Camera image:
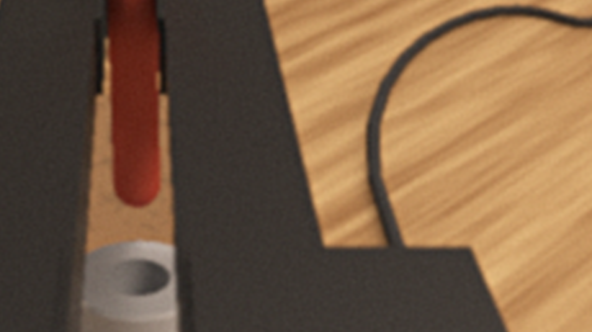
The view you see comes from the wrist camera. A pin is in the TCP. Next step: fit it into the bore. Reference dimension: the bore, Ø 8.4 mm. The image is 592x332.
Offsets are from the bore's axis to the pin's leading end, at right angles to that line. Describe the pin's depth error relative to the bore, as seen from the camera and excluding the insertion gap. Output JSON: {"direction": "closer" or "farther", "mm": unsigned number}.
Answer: {"direction": "farther", "mm": 15.0}

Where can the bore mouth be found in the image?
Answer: [137, 277]

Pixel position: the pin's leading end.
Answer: [137, 204]

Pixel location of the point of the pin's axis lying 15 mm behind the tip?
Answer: [134, 102]

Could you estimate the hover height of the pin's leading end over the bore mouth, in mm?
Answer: 1.6 mm

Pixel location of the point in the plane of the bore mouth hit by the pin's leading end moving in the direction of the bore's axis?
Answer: [137, 215]

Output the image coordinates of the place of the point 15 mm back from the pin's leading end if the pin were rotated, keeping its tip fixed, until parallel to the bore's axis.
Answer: [134, 102]
